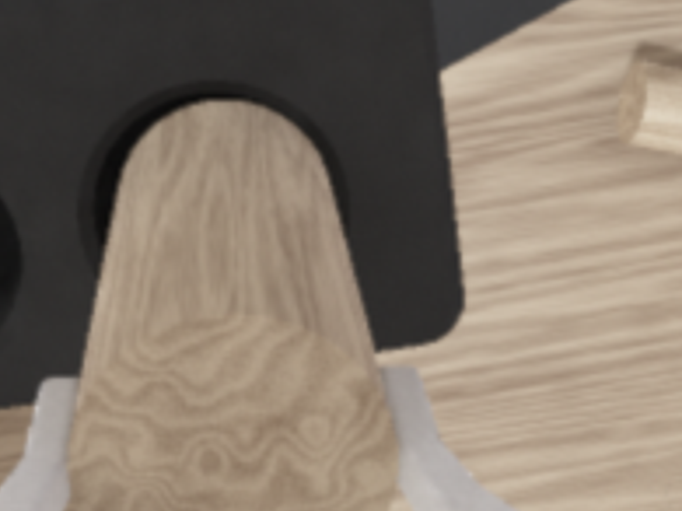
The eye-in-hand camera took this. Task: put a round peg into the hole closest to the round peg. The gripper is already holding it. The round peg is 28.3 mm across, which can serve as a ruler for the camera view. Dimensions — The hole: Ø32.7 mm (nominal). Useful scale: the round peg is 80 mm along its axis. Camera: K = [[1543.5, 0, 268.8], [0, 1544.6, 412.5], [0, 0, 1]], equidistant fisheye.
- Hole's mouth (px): (213, 214)
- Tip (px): (224, 204)
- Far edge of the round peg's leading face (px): (226, 303)
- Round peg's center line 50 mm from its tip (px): (228, 341)
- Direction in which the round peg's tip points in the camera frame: [-0.04, -0.41, 0.91]
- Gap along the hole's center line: 1 mm
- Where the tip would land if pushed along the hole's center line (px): (224, 202)
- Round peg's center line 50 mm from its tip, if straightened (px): (229, 341)

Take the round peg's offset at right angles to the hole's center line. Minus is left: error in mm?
1 mm

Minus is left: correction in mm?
-1 mm

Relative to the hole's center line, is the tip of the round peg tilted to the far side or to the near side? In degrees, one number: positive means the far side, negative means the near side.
0.0

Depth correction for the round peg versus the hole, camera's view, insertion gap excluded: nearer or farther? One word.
farther

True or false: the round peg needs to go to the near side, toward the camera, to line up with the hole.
False
